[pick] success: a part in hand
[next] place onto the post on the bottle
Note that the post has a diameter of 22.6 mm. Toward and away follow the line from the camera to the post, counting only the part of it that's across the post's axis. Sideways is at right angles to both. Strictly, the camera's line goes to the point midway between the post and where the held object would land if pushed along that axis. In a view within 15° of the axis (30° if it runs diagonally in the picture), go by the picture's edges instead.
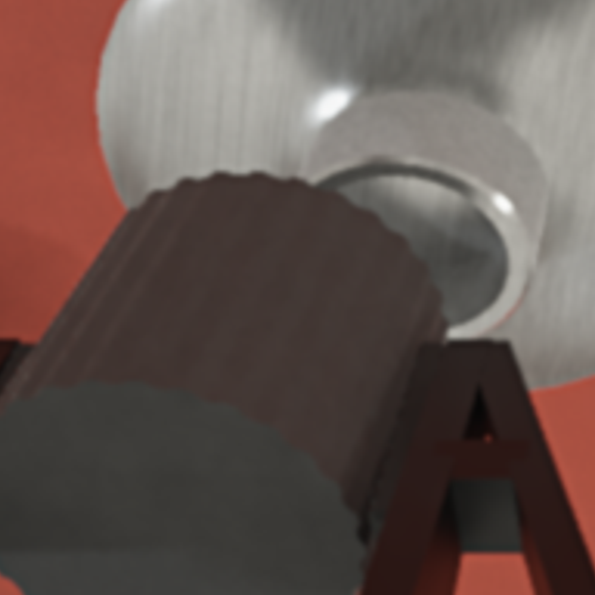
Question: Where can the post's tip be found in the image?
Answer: [405, 257]

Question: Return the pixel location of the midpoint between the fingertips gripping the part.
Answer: [238, 359]

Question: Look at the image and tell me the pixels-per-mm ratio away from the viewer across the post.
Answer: 8.3

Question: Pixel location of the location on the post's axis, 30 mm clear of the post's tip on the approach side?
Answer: [315, 540]

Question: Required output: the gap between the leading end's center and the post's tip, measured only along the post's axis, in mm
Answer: 11.4 mm

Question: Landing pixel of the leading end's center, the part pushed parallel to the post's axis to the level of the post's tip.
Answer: [313, 215]

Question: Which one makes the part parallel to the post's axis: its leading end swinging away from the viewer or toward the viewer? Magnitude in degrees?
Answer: toward, 1 deg

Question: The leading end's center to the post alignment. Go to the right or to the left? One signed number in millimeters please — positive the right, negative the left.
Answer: 8.6

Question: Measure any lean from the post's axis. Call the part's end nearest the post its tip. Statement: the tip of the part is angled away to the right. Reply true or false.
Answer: true

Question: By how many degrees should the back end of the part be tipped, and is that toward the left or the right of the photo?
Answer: 4°, toward the right.

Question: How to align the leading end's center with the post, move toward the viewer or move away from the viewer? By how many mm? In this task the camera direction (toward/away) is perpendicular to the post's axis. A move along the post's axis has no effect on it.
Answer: away, 1.7 mm
